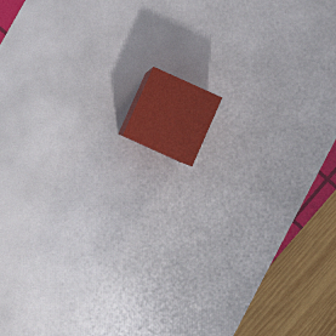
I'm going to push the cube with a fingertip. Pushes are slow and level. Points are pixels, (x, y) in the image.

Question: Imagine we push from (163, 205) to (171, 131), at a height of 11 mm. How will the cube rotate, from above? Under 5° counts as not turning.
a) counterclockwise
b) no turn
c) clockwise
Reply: a
